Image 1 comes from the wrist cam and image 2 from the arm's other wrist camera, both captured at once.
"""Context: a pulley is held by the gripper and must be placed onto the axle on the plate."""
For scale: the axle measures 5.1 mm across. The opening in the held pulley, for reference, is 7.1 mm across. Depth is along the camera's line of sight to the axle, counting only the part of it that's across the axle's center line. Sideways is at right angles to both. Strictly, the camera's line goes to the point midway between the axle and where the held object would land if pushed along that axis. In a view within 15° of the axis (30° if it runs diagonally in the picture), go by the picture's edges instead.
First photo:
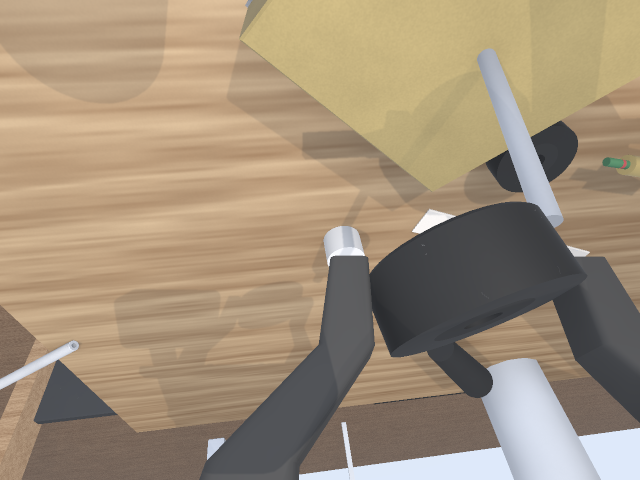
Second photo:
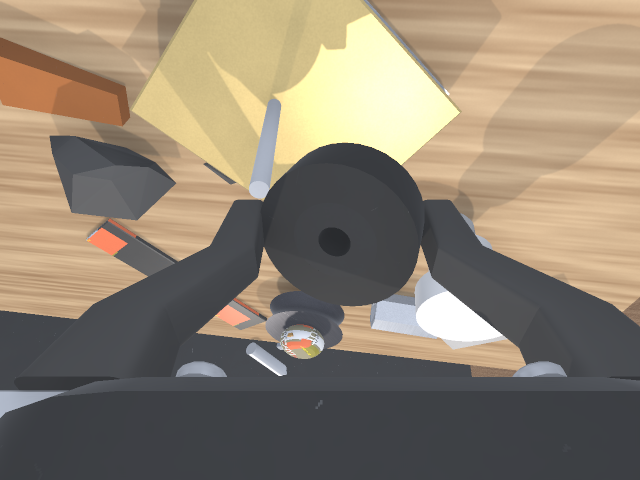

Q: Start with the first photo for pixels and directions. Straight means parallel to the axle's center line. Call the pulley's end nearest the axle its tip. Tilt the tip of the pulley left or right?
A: Right
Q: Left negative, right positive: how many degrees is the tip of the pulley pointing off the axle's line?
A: -14°
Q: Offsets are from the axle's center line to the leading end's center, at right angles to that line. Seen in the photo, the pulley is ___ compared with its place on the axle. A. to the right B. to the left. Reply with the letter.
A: B
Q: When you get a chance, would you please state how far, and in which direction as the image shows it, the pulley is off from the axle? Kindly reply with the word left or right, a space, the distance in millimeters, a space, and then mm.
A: left 19.0 mm
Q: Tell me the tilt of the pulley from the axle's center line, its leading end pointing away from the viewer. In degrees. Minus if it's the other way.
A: -16
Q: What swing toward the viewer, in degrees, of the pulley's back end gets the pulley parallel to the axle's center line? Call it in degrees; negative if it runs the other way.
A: +16
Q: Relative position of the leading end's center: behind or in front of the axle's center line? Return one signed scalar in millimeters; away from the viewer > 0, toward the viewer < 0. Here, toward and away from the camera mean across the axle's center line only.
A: -11.9
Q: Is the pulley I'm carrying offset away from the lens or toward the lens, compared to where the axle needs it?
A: It's offset toward the lens.
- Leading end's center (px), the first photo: (447, 254)
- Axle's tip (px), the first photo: (549, 222)
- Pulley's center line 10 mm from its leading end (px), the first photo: (473, 302)
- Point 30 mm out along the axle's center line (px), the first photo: (606, 373)
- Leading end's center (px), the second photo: (350, 212)
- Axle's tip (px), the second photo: (259, 189)
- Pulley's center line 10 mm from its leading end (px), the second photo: (338, 233)
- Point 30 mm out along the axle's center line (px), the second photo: (244, 272)
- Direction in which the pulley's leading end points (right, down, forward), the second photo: [0.32, -0.51, 0.80]
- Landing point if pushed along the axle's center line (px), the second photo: (347, 192)
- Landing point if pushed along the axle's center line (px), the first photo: (440, 216)
